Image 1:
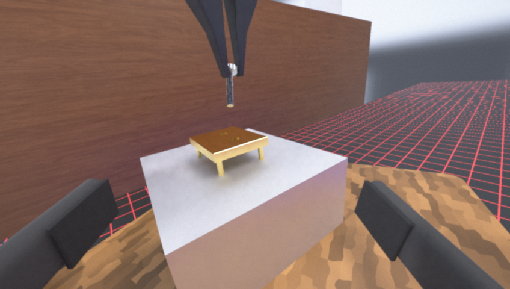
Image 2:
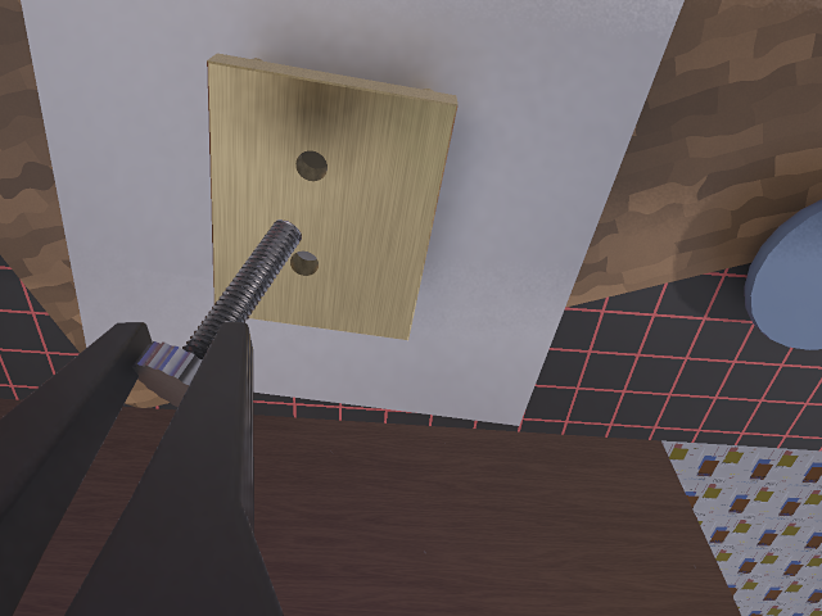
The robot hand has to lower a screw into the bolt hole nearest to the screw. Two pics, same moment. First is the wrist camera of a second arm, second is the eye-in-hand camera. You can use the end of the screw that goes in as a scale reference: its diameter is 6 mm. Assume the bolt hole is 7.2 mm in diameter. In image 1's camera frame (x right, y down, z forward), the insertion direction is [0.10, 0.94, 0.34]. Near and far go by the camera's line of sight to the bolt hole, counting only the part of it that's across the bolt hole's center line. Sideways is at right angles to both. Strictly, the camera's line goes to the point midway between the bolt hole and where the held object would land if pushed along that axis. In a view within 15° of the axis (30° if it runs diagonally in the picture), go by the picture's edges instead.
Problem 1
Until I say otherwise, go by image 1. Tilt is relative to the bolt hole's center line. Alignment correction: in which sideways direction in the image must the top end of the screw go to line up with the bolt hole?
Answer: Left
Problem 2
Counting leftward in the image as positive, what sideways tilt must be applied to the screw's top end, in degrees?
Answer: 6.2°
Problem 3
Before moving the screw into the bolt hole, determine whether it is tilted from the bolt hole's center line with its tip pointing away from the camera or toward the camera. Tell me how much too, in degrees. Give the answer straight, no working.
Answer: toward, 28.5°
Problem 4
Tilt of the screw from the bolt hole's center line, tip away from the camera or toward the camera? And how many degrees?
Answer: toward, 28.5°
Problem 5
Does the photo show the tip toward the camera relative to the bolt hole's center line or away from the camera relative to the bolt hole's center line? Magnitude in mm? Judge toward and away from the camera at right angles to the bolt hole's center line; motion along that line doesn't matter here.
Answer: away, 0.7 mm
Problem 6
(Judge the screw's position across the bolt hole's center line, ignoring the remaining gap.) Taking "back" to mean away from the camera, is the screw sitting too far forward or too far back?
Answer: too far back
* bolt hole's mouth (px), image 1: [235, 138]
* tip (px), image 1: [230, 105]
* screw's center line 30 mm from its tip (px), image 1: [229, 73]
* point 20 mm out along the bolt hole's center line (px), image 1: [232, 117]
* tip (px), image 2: [288, 230]
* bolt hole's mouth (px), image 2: [311, 166]
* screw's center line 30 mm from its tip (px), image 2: [195, 362]
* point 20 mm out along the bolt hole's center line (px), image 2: [296, 203]
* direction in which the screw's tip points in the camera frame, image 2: [0.37, -0.76, 0.53]
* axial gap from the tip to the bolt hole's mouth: 29.9 mm
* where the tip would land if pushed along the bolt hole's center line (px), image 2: [312, 170]
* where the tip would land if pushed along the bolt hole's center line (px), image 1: [234, 138]
